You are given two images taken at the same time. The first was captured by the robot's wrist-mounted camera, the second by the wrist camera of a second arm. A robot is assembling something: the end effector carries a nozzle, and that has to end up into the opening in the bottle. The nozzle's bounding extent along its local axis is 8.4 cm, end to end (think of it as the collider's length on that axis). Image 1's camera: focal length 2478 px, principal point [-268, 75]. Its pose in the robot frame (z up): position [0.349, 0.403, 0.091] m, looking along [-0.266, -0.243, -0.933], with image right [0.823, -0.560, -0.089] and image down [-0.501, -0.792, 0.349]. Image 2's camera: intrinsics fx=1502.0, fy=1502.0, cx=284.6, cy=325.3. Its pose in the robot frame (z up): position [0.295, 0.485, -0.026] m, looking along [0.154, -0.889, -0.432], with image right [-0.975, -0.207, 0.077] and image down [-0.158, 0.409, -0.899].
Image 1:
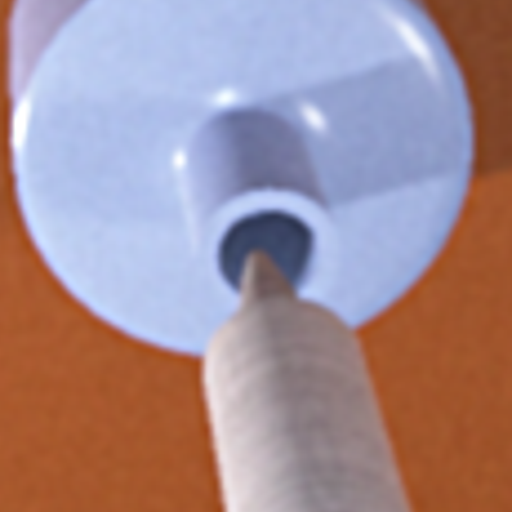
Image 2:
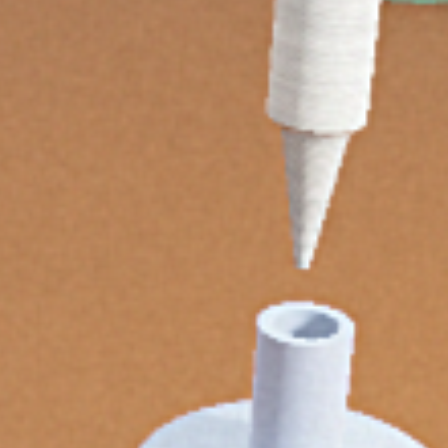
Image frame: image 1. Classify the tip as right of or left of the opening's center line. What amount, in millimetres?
Left, 0.9 mm
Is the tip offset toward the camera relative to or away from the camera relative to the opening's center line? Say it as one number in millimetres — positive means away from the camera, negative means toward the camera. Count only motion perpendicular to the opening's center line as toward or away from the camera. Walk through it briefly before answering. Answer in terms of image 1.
Image 1: tip at [258, 259], opening at [268, 256]
Image 2: tip at [301, 266], opening at [306, 323]
Let g be the gap along the axis, d the offset away from image 1's camera, and s the offset to the right in image 1
s ≈ -0.9 mm
In image 1 it looks 0.1 mm out along the axis: 0.43 g + 0.9 d = 0.1
In image 2 it looks 7.0 mm out along the axis: 0.9 g + 0.39 d + 0.19 s = 7.0
Solving: g = 10.0 mm, d = -4.7 mm
Answer: -4.7
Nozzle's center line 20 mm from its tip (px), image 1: [284, 370]
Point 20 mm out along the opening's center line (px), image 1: [297, 361]
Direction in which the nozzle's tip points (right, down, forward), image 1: [0.10, -0.35, 0.93]
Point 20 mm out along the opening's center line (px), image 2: [319, 177]
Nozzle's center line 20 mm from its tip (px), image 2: [316, 111]
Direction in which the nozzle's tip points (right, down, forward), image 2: [-0.08, 0.89, 0.44]
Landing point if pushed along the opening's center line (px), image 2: [295, 338]
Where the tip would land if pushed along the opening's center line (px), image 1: [245, 211]
